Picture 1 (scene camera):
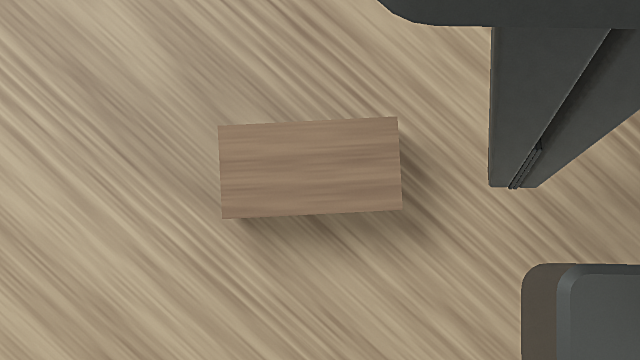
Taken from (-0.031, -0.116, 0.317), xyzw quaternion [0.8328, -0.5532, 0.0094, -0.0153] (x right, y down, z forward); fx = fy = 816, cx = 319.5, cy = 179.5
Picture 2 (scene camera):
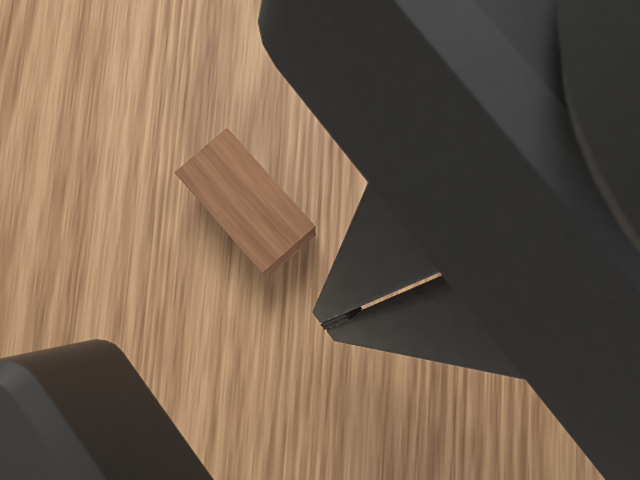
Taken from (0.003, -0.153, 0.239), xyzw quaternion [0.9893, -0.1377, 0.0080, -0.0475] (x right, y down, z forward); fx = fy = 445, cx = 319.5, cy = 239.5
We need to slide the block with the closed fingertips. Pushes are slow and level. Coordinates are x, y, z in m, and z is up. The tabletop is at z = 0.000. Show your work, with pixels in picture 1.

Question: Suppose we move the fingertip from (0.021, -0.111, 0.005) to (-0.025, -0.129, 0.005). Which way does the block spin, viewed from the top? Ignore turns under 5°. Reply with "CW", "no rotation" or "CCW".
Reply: Center of mass: (310, 170)
Path: (361, 79) to (358, 206)
Looking along the push, its line passes 0.018 m left of the center of mass.
Pushing on the left turns it clockwise.
Answer: CW
